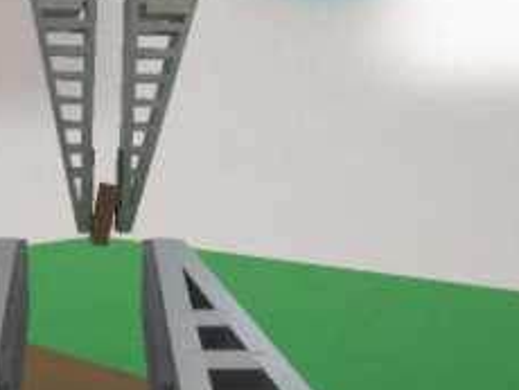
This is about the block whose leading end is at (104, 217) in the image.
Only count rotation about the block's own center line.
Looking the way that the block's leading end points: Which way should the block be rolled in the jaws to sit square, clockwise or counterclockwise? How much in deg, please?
Clockwise, 10.2 degrees
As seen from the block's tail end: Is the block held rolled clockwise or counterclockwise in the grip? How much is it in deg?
Counterclockwise, 10.2 degrees
